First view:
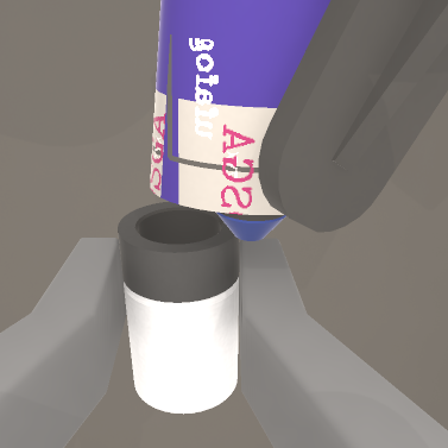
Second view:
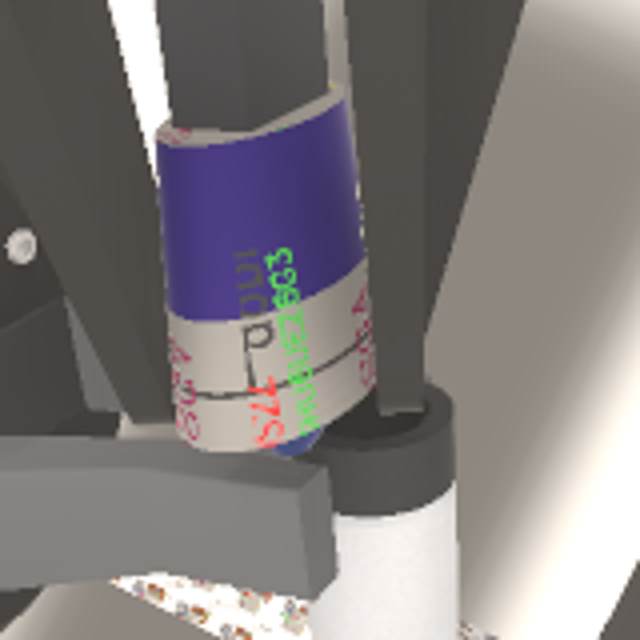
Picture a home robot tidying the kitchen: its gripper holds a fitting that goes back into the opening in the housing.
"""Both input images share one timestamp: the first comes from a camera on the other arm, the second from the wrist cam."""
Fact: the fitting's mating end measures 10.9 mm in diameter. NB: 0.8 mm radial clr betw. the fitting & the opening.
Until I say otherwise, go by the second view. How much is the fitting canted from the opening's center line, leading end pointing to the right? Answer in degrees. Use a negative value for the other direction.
1
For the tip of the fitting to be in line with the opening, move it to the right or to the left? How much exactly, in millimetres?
Right, 9 mm
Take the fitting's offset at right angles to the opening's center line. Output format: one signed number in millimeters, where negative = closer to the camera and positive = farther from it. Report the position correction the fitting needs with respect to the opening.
7
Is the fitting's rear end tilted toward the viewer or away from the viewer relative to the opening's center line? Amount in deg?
Toward, 1 degree
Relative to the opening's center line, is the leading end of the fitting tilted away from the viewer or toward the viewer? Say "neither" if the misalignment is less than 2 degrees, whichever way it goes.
neither
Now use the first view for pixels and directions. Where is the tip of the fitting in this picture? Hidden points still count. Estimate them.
[249, 234]
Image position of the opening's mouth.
[179, 224]
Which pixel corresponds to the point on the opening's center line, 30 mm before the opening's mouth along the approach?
[169, 2]
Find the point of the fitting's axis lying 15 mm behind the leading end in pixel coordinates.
[256, 131]
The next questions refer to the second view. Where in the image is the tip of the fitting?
[291, 444]
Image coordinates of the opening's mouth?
[371, 410]
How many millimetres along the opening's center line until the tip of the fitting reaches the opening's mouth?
0 mm
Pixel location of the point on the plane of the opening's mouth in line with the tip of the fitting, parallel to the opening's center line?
[291, 446]
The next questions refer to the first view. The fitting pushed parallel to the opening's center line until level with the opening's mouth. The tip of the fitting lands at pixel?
[249, 235]
